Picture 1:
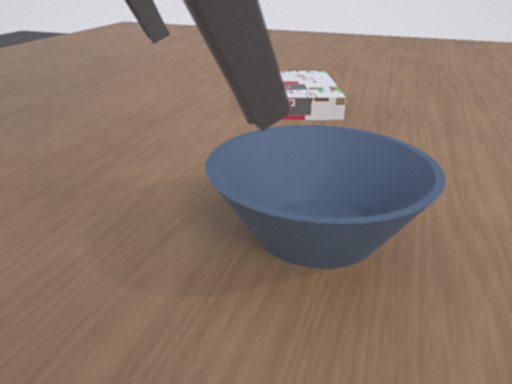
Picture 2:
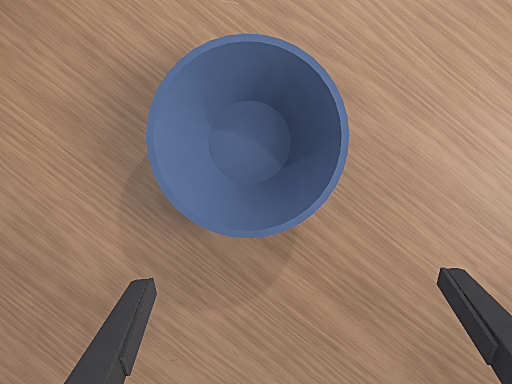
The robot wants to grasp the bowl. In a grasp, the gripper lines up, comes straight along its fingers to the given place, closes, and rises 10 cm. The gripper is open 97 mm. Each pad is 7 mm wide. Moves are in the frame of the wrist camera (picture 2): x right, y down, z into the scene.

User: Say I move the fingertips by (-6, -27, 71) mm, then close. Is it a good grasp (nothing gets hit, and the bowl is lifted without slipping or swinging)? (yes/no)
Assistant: no

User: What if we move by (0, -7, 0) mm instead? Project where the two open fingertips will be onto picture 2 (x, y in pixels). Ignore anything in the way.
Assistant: (155, 265) and (437, 255)
